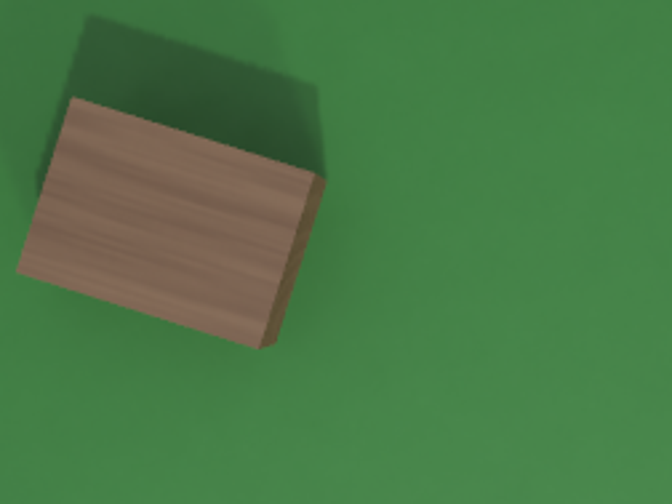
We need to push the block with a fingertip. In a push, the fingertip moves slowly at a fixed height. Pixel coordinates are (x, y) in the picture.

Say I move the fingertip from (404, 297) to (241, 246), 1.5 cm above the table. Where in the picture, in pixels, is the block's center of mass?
(177, 224)

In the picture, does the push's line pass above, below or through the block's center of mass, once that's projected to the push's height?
Through it

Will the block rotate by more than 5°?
No
